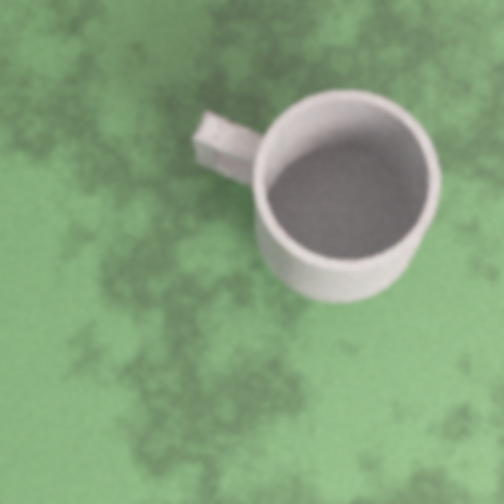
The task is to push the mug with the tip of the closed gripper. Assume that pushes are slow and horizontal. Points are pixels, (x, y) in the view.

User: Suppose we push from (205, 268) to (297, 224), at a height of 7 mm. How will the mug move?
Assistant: It slides along with almost no turn.
